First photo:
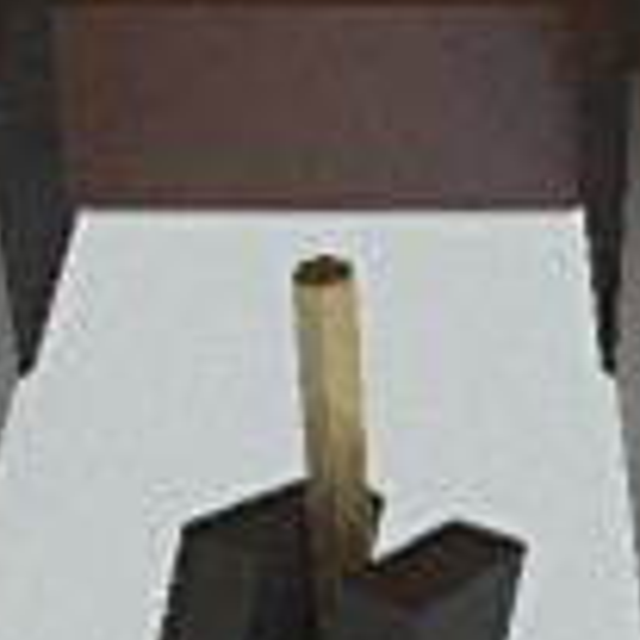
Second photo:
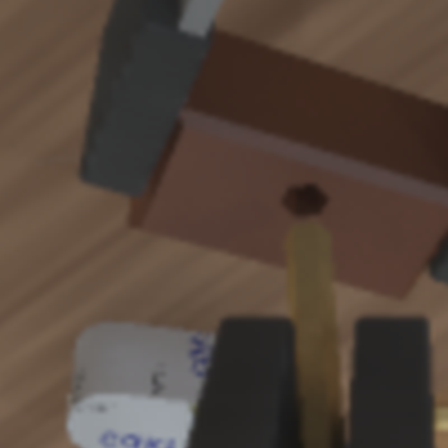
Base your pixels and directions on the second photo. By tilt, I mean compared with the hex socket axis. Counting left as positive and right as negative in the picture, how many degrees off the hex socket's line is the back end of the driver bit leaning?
-2°

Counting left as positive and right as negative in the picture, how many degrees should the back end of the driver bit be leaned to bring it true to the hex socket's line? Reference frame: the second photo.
2°

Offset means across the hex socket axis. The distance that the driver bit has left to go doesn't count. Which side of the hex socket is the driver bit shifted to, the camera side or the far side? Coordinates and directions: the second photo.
The camera side, 1.4 mm.

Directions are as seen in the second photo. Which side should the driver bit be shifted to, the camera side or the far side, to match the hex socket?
The far side, 1.4 mm.
